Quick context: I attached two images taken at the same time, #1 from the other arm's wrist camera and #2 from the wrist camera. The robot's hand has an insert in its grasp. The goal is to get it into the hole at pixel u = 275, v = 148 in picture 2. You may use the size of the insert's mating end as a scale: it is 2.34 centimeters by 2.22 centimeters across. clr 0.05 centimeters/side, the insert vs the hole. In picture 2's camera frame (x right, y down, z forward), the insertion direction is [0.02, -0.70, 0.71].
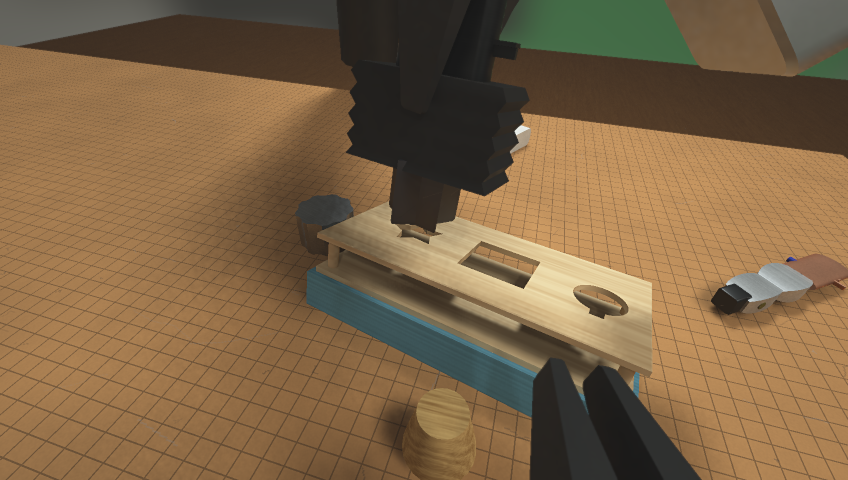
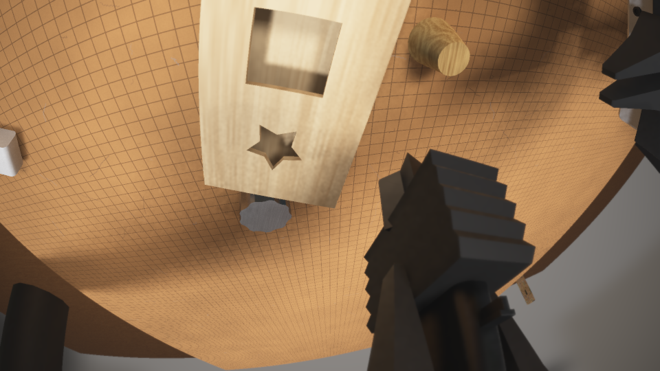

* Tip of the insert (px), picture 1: x=418, y=217
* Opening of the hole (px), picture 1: x=416, y=231
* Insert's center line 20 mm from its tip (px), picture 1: x=428, y=159
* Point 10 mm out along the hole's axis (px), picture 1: x=419, y=212
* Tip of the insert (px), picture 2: x=414, y=178
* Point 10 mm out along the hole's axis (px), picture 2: x=271, y=163
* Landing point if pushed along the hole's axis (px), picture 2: x=400, y=128
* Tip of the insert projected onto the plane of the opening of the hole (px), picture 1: x=407, y=291
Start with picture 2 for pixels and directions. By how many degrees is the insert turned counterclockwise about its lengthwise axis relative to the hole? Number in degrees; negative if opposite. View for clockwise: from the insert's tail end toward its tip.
-1
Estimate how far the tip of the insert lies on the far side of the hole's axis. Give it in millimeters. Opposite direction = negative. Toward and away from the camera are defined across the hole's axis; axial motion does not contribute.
-11.7
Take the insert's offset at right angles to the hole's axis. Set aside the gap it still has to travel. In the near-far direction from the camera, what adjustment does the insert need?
Move it farther from the camera.
